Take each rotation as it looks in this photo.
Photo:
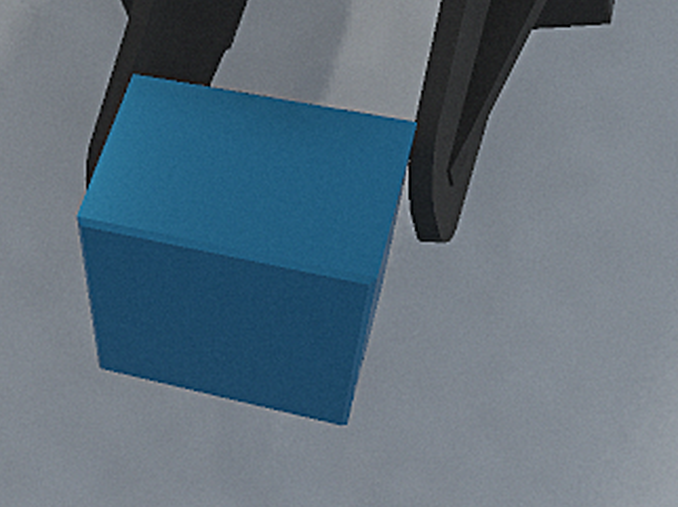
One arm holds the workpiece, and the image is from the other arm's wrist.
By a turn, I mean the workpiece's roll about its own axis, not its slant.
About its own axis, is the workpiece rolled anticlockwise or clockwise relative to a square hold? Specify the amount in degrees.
Clockwise, 17 deg
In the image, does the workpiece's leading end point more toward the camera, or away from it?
Toward
